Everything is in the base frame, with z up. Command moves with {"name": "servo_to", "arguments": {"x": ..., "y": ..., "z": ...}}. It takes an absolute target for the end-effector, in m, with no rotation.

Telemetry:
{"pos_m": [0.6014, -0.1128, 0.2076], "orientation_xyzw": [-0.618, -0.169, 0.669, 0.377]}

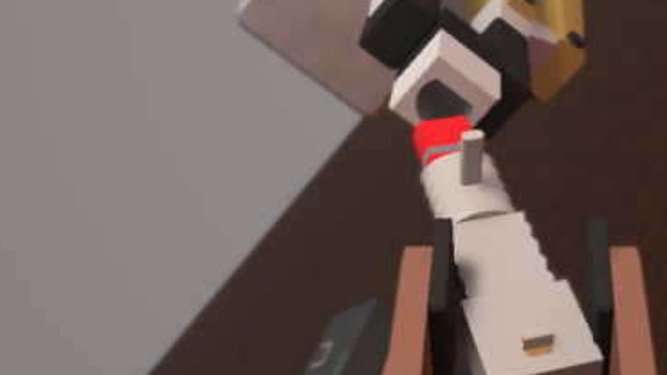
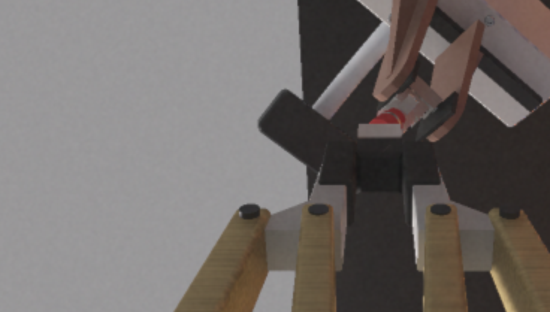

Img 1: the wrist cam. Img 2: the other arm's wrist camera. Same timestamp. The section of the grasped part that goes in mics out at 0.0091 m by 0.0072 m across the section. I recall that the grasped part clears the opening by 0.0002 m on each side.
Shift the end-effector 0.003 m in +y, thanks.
{"name": "servo_to", "arguments": {"x": 0.6014, "y": -0.1098, "z": 0.2076}}
